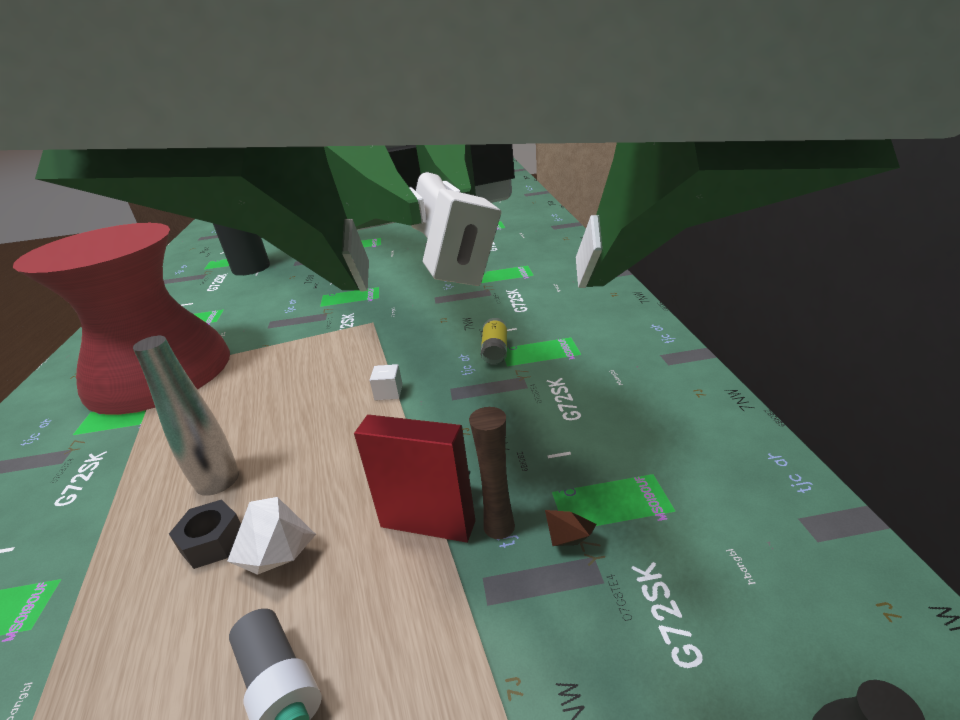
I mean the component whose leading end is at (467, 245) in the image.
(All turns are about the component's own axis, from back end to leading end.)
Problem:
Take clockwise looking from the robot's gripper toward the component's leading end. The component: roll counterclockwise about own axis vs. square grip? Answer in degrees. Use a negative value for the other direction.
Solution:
23
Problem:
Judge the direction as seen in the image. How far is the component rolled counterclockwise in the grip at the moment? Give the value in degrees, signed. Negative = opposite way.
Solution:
-23
